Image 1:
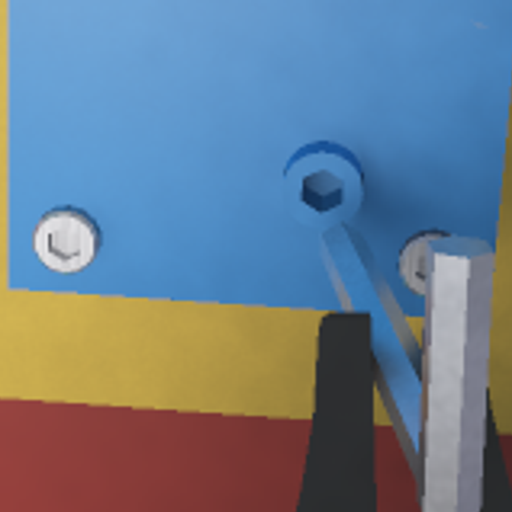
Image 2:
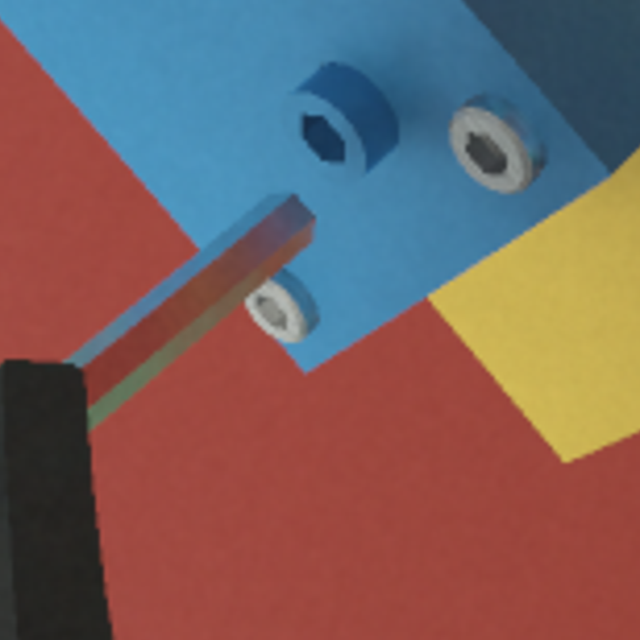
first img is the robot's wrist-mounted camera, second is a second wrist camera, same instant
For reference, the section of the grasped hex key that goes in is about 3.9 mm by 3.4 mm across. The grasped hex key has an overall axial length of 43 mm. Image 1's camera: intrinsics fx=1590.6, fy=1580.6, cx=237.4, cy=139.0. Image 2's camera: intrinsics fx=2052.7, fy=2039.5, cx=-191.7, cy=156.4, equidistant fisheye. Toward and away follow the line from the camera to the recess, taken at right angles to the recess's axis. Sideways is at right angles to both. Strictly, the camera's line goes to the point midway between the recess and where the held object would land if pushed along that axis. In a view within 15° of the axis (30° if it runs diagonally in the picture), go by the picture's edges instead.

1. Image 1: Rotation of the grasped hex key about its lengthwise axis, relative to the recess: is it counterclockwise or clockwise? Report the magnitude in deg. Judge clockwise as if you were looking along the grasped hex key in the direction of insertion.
counterclockwise, 2.1 deg
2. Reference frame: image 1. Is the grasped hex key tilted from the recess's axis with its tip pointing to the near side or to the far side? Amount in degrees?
far side, 1.0 deg
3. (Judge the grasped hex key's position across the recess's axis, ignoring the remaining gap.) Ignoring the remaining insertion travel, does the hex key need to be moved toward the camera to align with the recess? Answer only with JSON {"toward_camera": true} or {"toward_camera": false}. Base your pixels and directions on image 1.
{"toward_camera": true}
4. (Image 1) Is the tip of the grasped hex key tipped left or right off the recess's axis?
left
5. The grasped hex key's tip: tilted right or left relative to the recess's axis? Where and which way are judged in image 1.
left
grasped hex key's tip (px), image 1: (340, 242)
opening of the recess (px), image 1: (322, 191)
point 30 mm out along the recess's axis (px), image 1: (313, 328)
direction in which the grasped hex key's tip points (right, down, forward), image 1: [-0.09, -0.27, 0.96]
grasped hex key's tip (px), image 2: (294, 215)
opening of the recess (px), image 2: (322, 138)
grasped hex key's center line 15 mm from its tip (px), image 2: (137, 346)
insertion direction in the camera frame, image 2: [0.75, -0.55, 0.36]
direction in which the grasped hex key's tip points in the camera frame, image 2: [0.72, -0.48, 0.51]
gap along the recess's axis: 6 mm
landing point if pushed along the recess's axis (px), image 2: (359, 157)
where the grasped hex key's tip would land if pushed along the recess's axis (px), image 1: (341, 218)
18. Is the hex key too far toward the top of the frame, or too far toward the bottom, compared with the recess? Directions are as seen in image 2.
Too far toward the bottom
